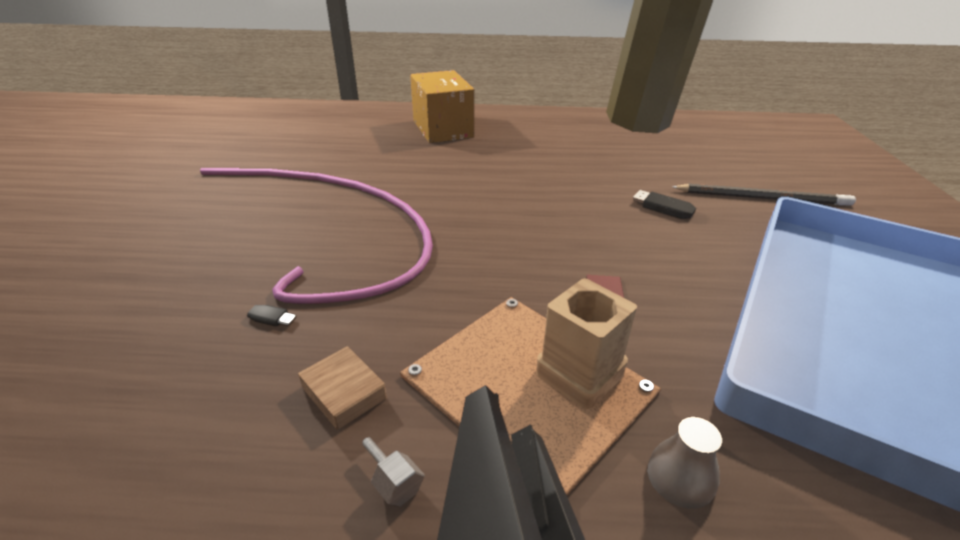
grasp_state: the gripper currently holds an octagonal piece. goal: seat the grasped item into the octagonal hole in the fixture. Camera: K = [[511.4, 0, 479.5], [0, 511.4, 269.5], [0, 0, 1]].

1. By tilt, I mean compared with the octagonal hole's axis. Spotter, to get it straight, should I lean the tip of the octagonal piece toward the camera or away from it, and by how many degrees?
Toward the camera, 3°
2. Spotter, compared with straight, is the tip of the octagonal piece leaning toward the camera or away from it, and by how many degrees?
Away from the camera, 3°
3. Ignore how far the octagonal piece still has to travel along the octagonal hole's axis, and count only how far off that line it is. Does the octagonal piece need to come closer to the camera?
No.
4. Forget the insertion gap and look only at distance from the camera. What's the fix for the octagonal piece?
Move it away from the camera.
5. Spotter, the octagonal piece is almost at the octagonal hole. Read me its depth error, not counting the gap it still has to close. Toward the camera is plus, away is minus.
+1.4 mm
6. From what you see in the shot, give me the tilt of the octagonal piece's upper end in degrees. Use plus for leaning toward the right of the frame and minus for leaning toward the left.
5°
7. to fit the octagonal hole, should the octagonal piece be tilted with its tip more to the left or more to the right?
right
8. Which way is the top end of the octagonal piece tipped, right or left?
It's tipped right.
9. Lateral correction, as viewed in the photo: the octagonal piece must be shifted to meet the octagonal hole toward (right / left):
Left
